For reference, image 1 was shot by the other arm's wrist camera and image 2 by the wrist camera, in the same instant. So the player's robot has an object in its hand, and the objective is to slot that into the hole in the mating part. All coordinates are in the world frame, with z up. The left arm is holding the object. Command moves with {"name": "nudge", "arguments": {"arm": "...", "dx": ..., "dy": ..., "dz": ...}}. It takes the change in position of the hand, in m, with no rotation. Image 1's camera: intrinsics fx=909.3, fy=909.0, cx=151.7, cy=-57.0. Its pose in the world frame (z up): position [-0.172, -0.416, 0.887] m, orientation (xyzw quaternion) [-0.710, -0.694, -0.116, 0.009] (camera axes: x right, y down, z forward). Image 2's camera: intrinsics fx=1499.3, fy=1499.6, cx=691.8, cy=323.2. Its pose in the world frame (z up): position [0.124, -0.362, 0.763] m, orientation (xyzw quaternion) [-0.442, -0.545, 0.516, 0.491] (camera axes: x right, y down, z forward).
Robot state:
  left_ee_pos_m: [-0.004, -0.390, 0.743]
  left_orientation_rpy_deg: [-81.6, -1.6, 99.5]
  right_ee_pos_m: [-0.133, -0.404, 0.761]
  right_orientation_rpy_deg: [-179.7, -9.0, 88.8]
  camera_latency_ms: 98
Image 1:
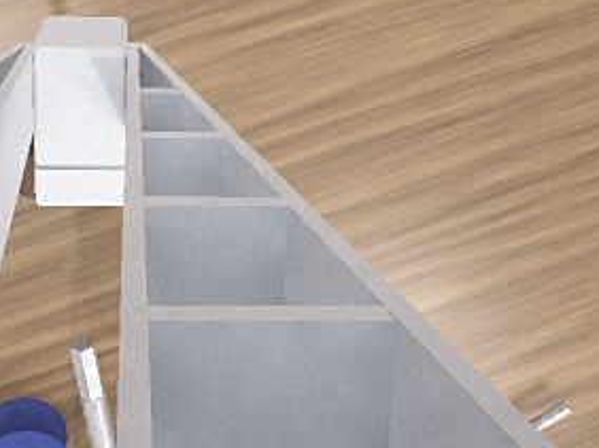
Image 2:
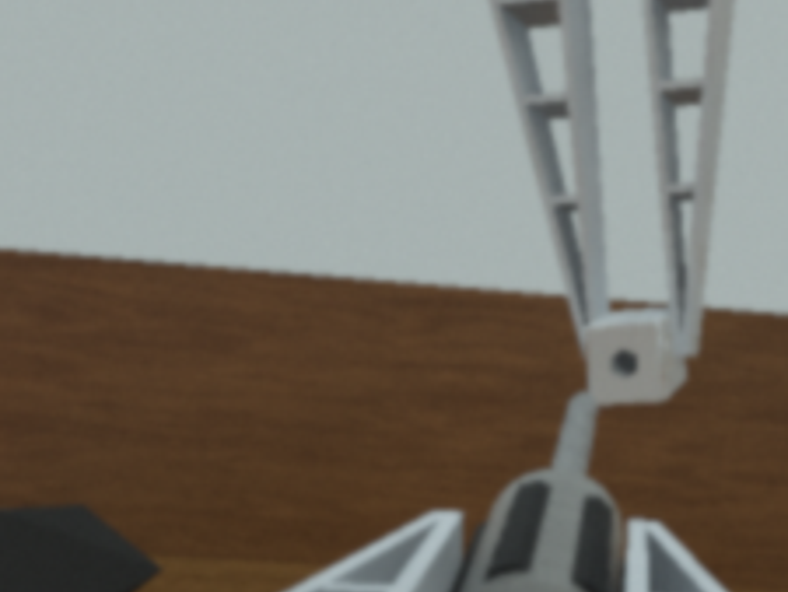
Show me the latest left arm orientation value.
[-81.6, -1.6, 99.5]
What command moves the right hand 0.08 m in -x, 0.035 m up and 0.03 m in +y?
{"name": "nudge", "arguments": {"arm": "right", "dx": -0.080, "dy": 0.030, "dz": 0.035}}
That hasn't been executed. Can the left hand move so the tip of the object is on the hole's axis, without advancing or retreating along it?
{"name": "nudge", "arguments": {"arm": "left", "dx": 0.000, "dy": 0.000, "dz": 0.002}}
